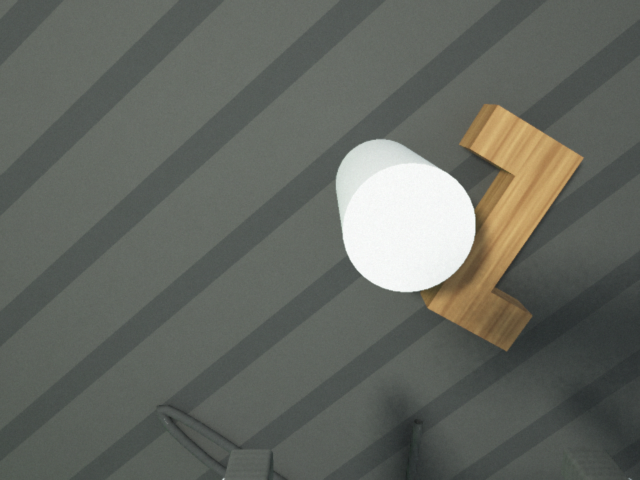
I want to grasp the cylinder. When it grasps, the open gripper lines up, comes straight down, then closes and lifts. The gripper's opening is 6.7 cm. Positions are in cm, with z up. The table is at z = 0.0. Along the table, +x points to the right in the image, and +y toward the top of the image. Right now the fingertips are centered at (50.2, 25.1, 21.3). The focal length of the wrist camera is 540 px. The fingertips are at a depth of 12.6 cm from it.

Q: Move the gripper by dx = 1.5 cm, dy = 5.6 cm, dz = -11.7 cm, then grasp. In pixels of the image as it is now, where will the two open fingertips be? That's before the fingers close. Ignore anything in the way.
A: (330, 160) and (492, 159)

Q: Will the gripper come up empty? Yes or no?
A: Yes

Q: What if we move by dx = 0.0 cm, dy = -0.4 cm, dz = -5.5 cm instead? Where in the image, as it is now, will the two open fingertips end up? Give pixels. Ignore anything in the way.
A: (287, 363) and (489, 362)

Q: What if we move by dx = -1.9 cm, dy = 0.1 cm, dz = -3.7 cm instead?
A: (219, 378) and (443, 377)
